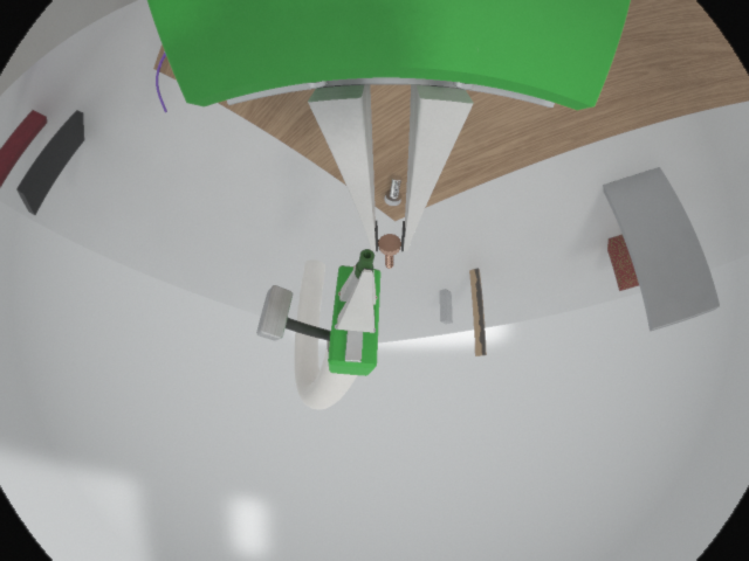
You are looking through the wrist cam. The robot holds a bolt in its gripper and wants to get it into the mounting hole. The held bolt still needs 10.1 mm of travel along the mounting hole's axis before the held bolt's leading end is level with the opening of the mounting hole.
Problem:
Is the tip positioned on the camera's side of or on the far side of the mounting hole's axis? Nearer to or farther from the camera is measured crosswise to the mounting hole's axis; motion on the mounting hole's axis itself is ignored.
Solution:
Camera's side
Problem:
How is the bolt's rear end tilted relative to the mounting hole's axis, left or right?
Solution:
Left
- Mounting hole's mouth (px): (367, 255)
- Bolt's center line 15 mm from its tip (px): (389, 250)
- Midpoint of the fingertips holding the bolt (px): (389, 247)
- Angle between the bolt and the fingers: 0.0°
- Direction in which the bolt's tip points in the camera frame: [0.04, 0.48, 0.88]
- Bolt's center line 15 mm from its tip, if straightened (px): (394, 250)
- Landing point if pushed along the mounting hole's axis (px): (386, 273)
